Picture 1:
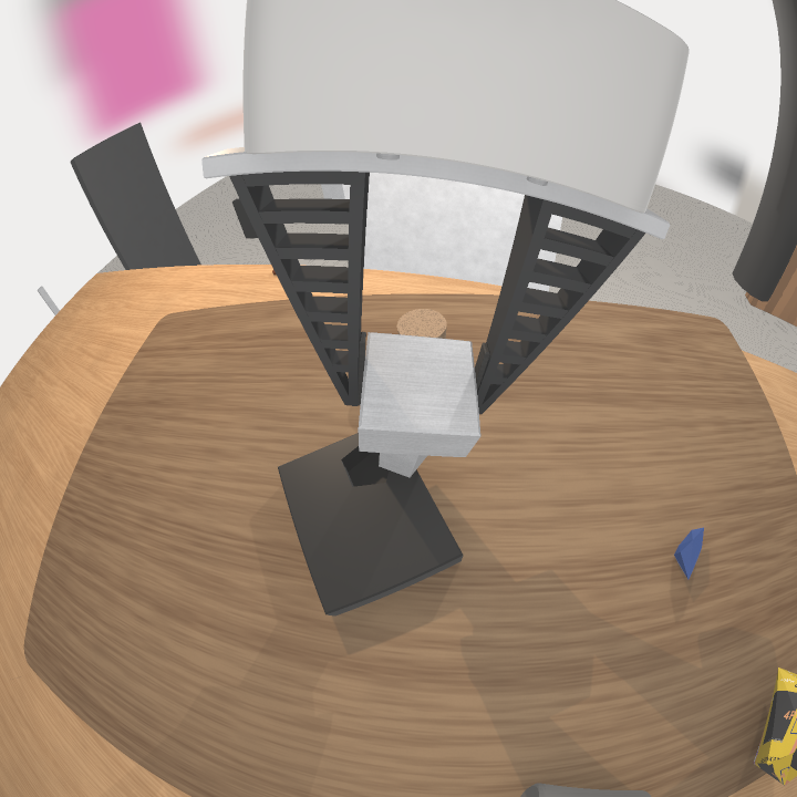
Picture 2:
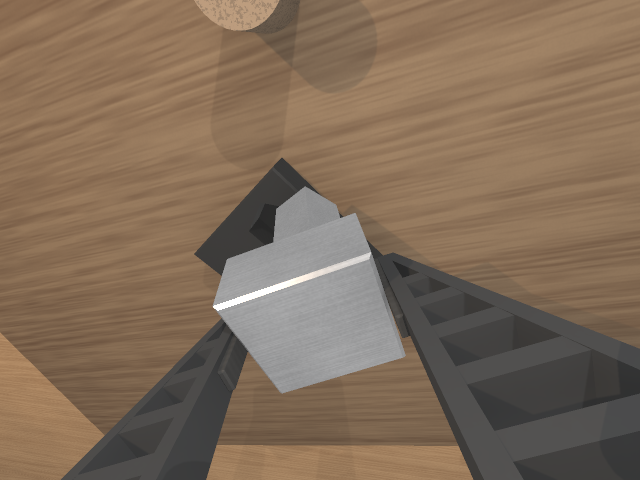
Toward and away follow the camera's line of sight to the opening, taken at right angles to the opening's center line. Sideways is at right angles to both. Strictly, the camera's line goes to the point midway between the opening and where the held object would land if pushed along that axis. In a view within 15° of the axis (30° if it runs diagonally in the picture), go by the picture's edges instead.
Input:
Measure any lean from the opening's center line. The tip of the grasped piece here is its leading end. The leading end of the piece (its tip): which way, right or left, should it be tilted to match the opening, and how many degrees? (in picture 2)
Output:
Right, 12.5°

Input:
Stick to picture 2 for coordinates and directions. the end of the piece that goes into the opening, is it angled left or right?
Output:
left

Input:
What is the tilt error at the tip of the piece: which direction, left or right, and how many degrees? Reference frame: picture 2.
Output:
Left, 12.5°

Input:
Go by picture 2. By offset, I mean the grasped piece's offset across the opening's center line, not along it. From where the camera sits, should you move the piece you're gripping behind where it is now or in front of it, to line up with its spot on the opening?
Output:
Behind

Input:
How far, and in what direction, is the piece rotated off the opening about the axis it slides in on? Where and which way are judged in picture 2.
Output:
26.0 degrees clockwise

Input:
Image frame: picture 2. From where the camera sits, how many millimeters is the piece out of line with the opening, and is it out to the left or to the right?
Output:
10.0 mm, to the right

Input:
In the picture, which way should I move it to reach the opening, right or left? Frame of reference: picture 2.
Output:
left

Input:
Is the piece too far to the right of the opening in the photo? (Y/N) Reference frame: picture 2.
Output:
Y
